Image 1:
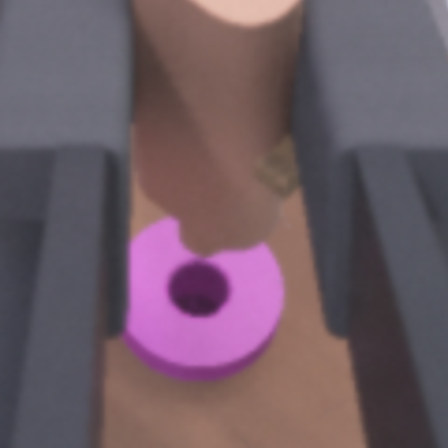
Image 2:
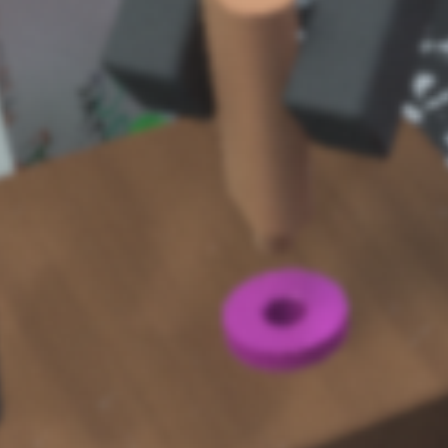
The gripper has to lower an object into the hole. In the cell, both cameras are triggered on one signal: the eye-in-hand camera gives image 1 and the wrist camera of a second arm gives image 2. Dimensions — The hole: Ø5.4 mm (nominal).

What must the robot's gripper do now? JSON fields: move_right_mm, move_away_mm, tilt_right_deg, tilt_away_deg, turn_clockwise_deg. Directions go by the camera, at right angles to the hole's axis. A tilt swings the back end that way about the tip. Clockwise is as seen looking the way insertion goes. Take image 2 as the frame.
{"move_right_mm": -0.1, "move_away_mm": -0.2, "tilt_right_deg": -1, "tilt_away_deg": 3, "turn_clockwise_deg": 0}
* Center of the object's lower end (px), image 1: [206, 233]
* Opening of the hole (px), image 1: [198, 288]
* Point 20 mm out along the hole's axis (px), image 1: [212, 171]
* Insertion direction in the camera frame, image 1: [-0.03, 0.58, 0.81]
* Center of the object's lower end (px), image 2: [276, 242]
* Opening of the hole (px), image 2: [284, 310]
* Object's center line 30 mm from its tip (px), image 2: [251, 27]
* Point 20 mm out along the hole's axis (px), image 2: [266, 176]
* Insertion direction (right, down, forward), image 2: [0.03, 0.75, 0.67]
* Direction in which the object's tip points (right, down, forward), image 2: [0.01, 0.71, 0.70]
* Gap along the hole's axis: 10.3 mm
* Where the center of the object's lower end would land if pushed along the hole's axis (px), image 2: [285, 309]
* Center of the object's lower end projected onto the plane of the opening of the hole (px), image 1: [199, 290]
